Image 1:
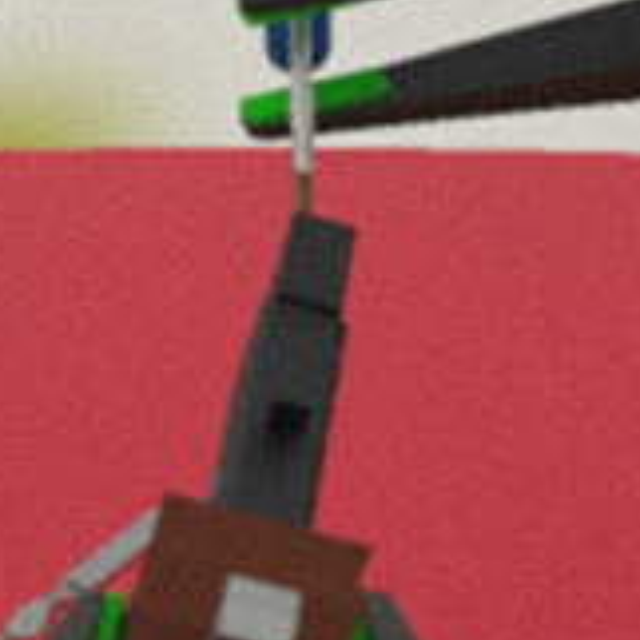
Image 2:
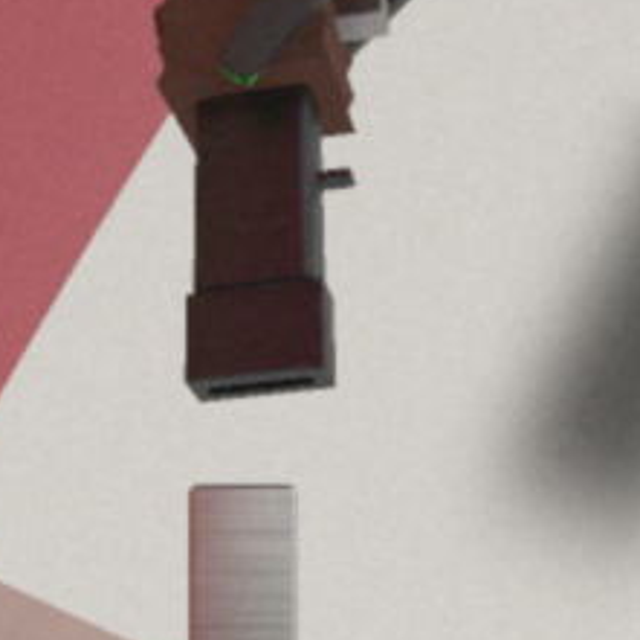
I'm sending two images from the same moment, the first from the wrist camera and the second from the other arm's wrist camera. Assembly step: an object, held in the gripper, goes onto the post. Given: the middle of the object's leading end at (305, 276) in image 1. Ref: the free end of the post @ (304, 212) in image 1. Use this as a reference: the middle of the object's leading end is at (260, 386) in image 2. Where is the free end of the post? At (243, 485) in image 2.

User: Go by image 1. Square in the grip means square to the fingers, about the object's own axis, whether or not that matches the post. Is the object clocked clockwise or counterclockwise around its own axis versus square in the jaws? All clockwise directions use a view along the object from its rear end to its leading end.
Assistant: Clockwise
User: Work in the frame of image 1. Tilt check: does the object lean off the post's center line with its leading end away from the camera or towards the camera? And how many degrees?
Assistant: 0°
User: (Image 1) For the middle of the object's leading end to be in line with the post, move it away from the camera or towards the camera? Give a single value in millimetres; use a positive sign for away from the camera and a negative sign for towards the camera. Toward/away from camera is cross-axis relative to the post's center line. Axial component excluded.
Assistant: 1.9
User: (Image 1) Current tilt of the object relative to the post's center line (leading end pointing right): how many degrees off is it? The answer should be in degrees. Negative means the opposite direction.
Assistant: 9
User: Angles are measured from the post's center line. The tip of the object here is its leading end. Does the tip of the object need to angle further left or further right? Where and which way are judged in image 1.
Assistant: Further left
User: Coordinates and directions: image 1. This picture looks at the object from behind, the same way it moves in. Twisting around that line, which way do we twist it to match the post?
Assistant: Counterclockwise.
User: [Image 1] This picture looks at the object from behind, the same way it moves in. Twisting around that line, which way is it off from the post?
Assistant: Clockwise.
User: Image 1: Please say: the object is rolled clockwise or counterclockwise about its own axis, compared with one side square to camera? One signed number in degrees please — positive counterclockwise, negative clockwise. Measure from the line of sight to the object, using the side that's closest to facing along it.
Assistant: -6
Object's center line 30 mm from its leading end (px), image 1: (256, 520)
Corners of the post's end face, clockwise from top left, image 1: (298, 171), (309, 170), (309, 253), (298, 253)
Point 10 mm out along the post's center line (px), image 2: (243, 397)
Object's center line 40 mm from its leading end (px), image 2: (258, 94)
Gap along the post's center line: 11.4 mm
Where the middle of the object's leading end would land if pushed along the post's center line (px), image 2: (260, 485)
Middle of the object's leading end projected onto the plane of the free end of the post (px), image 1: (303, 198)
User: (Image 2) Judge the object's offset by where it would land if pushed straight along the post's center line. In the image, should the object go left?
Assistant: Yes
